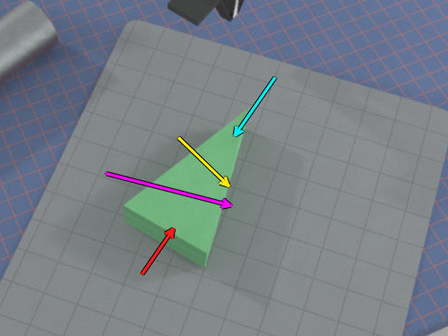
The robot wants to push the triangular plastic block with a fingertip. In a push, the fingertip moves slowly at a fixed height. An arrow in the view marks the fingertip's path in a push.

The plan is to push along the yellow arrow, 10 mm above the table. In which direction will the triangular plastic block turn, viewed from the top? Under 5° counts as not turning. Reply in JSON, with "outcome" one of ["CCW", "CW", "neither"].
{"outcome": "CW"}
